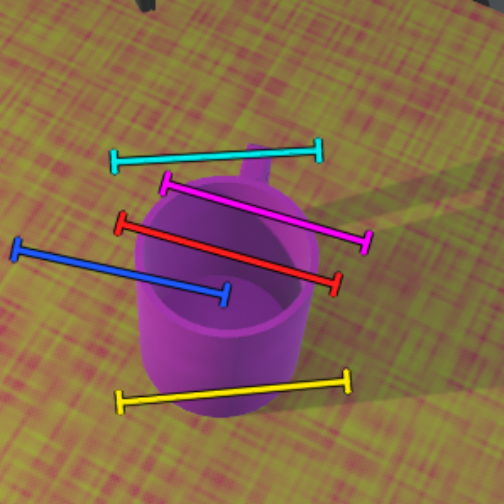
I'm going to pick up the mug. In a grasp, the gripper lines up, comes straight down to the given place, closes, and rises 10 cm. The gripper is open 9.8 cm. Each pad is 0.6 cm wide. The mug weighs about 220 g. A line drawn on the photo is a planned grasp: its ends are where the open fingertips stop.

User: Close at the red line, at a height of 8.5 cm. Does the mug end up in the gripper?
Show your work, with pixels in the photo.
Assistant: Open fingertips: (120, 223) and (336, 284)
Way in: clear.
The fingers overlap it by 0.7 cm from their tips.
Width at the pads: 7.7 cm
Once gripped, the pads press on it head-on.
Weight: about 220 g
Center of mass: (225, 296), 0.6 cm horizontally from the middle of where it's gripped
The pads can hold that.
Answer: Yes
